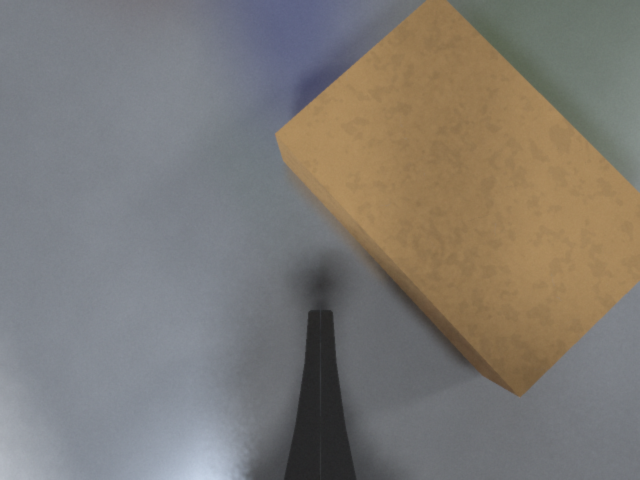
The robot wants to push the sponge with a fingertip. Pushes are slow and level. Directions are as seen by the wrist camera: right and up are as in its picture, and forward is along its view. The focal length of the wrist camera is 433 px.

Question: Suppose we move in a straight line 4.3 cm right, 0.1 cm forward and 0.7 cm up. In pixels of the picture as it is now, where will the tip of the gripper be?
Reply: [465, 298]

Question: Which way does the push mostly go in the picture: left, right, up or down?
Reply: right

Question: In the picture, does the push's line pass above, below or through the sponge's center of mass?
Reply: Below it

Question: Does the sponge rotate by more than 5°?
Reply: Yes.

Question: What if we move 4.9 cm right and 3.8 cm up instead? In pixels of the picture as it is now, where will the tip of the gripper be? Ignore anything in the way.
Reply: [487, 193]

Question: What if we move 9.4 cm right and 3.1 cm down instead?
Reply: [635, 423]

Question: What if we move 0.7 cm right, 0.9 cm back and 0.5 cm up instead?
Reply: [345, 308]
